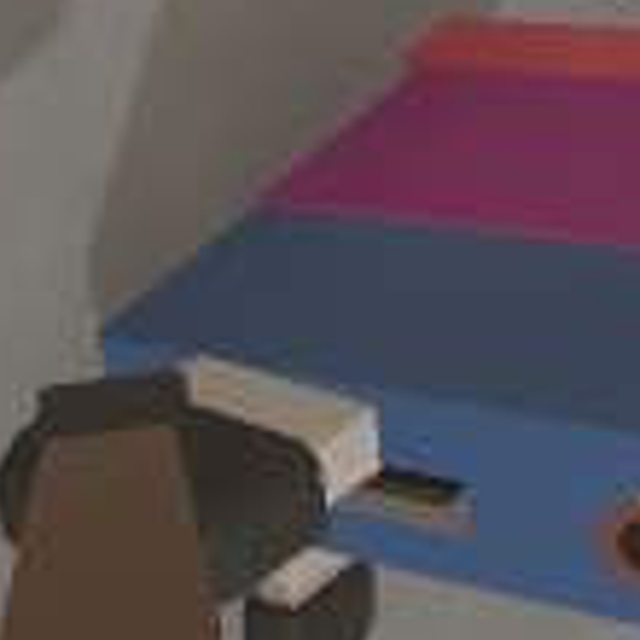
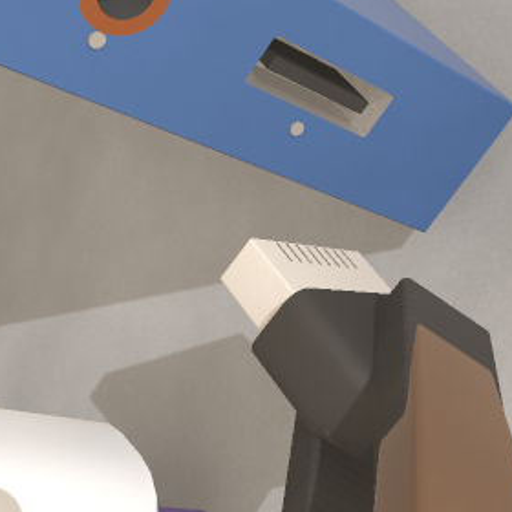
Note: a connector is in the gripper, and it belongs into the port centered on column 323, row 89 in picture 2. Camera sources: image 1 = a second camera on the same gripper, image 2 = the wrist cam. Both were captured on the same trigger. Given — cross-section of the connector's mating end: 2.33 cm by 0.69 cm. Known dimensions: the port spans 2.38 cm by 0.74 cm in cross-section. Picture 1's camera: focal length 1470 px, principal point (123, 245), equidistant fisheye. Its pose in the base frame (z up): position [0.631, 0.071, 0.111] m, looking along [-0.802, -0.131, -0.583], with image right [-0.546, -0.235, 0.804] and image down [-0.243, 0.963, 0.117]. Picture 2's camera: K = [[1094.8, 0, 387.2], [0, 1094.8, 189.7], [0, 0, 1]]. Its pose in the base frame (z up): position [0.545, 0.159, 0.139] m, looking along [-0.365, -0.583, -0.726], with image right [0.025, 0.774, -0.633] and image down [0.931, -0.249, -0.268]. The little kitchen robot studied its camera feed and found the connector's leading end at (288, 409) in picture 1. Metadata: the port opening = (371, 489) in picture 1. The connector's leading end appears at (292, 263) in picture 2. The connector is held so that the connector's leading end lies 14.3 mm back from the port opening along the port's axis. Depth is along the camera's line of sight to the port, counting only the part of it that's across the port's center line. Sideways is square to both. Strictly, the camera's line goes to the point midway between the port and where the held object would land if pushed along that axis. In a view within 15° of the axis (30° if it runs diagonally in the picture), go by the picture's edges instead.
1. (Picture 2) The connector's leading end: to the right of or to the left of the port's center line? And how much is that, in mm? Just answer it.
left, 18.0 mm
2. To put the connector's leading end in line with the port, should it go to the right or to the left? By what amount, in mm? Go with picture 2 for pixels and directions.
right, 18.0 mm
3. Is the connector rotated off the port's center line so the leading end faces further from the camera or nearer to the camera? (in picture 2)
nearer
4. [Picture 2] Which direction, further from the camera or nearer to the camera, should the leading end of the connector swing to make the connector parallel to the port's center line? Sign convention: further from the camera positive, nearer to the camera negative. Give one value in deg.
12
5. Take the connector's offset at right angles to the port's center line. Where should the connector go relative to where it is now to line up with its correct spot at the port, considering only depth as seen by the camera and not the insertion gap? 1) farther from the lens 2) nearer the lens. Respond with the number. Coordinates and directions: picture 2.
2
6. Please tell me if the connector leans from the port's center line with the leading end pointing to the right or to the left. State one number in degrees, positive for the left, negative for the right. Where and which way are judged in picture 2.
1
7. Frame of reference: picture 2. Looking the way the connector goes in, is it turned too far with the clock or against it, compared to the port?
Against it
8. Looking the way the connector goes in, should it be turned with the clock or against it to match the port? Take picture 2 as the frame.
With it
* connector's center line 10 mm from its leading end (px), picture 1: (219, 451)
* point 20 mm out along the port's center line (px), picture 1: (283, 592)
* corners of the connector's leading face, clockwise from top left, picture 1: (201, 353), (376, 405), (381, 469), (210, 412)
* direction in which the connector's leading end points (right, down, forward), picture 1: [0.73, -0.34, 0.59]
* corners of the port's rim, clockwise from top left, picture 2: (276, 34), (394, 96), (364, 138), (244, 81)
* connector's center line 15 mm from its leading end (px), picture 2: (359, 346)
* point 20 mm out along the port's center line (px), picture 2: (400, 170)
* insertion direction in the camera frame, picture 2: [-0.51, -0.56, 0.65]
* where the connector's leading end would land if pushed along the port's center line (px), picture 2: (245, 201)
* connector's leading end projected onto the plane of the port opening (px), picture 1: (354, 341)
